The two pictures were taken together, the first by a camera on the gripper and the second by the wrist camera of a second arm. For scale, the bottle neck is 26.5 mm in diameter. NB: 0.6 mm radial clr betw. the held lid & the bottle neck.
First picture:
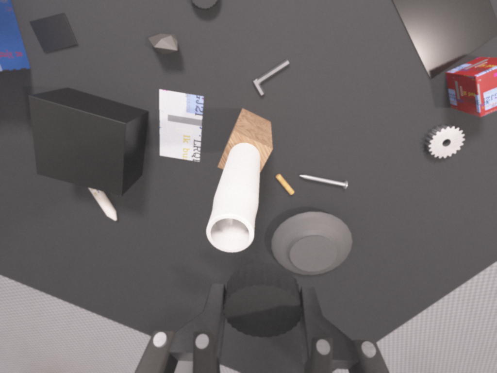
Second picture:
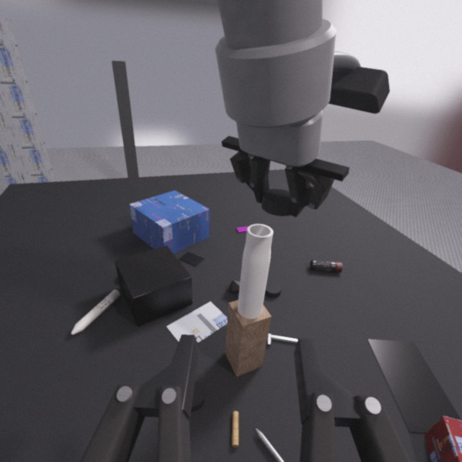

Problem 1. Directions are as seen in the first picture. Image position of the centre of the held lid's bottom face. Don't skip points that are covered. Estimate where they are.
[262, 289]

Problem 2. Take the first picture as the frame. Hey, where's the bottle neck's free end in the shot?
[229, 234]

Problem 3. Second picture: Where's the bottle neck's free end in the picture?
[260, 230]

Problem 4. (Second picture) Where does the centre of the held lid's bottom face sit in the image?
[278, 207]

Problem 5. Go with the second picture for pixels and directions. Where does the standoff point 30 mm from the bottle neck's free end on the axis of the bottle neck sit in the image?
[263, 203]

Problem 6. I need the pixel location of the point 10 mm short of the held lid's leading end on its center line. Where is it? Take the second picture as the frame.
[280, 197]

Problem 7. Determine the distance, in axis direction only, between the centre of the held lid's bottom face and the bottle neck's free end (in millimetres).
34 mm

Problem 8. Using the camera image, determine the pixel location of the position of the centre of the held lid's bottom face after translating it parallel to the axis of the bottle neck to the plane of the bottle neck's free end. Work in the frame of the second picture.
[273, 238]

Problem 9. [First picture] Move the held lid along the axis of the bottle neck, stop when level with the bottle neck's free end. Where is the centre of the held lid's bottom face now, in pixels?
[263, 240]

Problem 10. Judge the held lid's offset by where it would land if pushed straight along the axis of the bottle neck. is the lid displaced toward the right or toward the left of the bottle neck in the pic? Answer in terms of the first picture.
toward the right

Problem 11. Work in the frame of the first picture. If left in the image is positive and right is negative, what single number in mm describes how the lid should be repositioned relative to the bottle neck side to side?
+19 mm

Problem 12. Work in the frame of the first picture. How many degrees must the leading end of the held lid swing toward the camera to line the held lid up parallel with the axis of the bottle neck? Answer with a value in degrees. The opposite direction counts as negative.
0.2

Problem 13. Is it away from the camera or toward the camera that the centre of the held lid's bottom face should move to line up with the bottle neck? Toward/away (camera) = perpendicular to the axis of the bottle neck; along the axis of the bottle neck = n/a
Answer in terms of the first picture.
Toward

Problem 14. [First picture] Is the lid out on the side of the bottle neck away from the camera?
Yes

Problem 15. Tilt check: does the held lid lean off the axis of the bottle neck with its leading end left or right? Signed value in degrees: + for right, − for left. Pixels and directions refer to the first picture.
-0.5

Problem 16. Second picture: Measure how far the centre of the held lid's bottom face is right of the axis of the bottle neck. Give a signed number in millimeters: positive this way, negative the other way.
14

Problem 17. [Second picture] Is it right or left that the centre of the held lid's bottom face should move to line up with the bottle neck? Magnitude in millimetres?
Left, 14 mm
